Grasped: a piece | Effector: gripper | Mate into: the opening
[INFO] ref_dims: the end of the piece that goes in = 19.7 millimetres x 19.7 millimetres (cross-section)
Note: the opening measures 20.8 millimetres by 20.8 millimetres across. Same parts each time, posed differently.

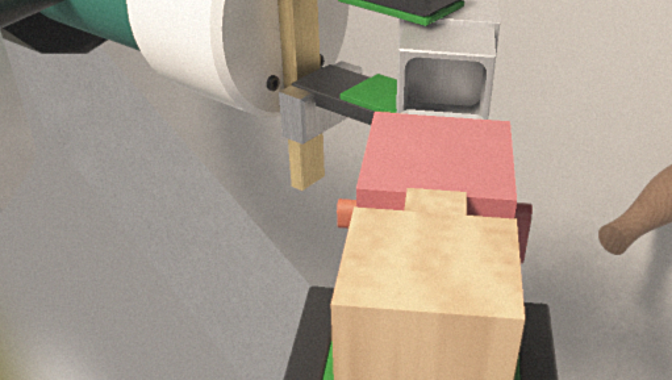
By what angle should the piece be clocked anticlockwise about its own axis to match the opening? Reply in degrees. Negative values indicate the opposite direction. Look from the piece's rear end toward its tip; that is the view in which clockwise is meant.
0

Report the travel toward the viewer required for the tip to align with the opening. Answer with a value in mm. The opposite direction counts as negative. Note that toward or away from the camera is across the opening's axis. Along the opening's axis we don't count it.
0.0

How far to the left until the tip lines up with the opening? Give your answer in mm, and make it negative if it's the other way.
0.0

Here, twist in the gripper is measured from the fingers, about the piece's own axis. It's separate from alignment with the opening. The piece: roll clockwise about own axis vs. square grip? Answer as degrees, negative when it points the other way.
0

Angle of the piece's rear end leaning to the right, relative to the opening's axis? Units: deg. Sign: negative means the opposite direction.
0
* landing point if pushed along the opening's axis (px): (443, 98)
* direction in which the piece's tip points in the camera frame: [0.06, -0.63, 0.78]

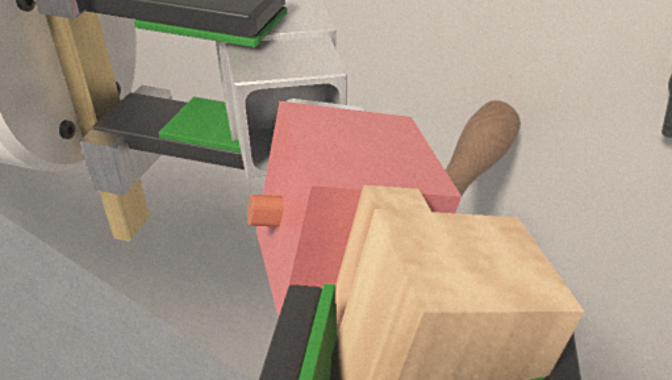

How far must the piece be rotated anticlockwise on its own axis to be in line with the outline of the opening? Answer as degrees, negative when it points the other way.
+14

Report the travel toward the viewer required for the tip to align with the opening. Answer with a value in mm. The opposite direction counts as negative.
+1.6

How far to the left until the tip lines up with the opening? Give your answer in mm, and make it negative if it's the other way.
+3.8

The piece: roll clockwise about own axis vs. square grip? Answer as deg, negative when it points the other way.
+14

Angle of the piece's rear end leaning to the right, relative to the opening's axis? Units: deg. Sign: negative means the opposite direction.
+2
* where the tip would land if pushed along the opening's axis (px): (313, 129)
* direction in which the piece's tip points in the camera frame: [-0.31, -0.64, 0.70]
